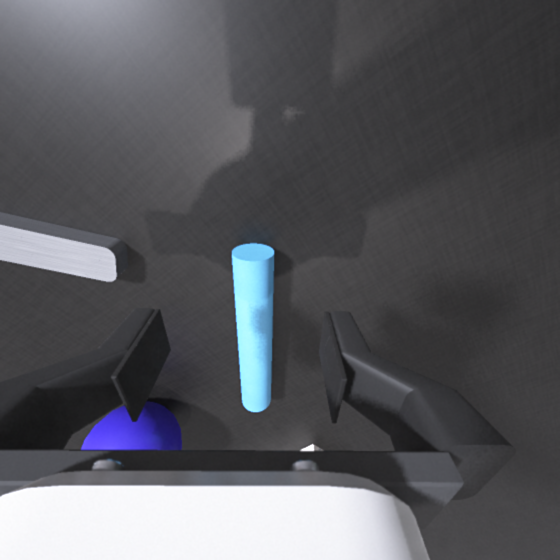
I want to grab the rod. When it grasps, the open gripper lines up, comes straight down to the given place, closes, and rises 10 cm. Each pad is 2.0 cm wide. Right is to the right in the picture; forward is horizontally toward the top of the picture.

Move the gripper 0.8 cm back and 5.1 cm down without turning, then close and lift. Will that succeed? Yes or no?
No

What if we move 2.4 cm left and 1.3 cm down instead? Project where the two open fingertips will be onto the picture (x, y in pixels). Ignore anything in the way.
[120, 309] and [260, 311]

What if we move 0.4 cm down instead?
[170, 322] and [319, 324]

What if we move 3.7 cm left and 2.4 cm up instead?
[10, 386] and [209, 388]

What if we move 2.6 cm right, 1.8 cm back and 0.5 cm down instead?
[242, 355] and [377, 356]
